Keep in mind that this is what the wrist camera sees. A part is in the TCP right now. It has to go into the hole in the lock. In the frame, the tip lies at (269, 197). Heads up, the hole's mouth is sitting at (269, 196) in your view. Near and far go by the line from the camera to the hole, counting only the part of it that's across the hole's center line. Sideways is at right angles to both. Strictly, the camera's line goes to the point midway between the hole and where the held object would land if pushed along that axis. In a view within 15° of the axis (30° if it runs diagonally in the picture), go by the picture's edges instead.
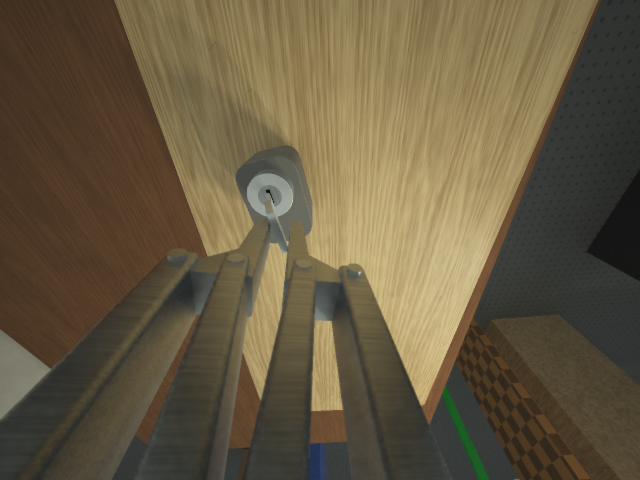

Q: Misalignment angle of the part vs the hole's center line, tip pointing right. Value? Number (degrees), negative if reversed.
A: -10.8
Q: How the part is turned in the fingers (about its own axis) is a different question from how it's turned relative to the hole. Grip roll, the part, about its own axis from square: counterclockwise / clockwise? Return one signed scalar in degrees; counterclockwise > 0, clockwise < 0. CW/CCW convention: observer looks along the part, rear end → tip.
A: 23.3
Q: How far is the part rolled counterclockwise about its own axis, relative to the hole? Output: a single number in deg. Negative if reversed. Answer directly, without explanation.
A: 1.0
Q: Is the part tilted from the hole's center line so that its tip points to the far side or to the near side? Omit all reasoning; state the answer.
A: Far side
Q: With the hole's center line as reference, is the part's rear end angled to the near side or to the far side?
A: Near side
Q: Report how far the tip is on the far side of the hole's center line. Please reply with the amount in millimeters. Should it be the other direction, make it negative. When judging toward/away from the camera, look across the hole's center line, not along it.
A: 0
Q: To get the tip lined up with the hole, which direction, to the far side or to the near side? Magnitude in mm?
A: 0 mm
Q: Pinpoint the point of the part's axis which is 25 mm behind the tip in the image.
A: (273, 211)
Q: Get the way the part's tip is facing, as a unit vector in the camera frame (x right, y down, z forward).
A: [-0.26, -0.46, 0.85]
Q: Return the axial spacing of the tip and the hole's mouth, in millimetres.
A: 2 mm
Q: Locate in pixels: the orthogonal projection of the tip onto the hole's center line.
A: (269, 197)
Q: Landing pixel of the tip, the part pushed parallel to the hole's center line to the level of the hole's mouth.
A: (270, 196)
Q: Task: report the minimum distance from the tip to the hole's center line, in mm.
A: 0 mm
